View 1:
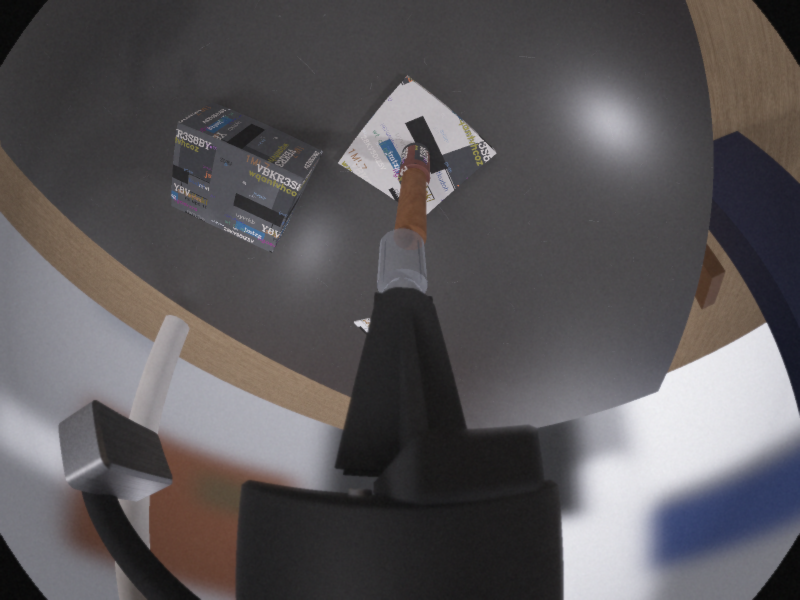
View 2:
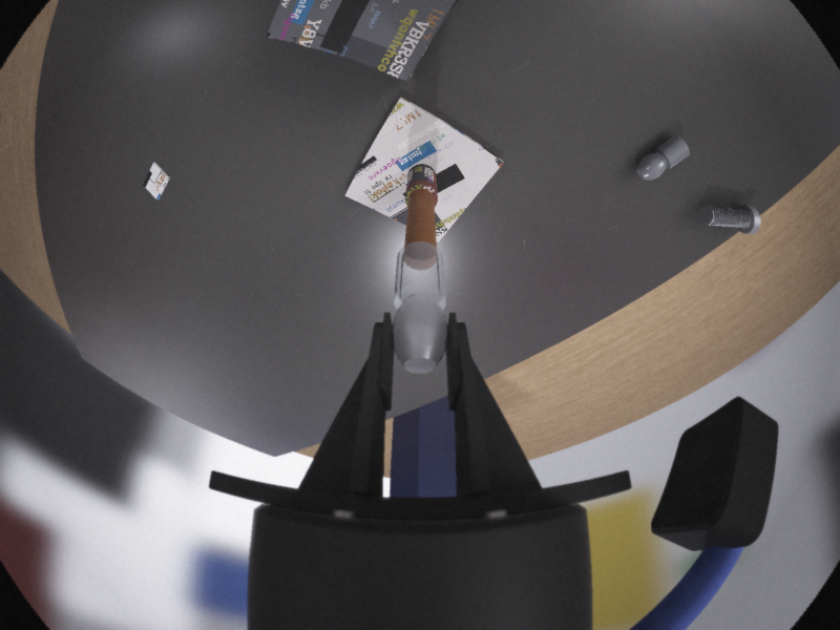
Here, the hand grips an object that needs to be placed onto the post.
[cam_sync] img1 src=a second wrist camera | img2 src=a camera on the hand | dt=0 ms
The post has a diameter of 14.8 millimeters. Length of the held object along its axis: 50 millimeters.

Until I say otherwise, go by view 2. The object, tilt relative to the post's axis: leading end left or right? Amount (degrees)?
left, 1 degree

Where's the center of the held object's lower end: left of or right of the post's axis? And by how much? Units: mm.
left, 0.1 mm

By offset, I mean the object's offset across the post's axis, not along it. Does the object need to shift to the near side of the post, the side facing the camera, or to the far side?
far

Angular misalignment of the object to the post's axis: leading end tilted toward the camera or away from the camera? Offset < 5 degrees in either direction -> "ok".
ok

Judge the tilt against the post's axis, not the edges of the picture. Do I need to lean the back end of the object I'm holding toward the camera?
Yes.
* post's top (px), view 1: [409, 238]
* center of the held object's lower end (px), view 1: [402, 245]
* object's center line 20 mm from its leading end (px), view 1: [402, 279]
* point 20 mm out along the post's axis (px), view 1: [407, 269]
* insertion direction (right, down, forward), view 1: [0.07, -0.78, 0.62]
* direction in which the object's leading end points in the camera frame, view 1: [0.00, -0.78, 0.62]
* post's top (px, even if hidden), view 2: [420, 257]
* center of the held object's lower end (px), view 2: [420, 259]
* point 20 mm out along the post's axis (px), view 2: [419, 288]
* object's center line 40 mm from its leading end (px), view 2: [420, 340]
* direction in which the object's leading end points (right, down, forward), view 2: [0.00, -0.78, 0.62]
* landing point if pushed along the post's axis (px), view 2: [420, 251]
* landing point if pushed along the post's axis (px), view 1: [402, 237]

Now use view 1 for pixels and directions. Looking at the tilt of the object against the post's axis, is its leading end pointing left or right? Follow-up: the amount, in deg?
left, 4 degrees
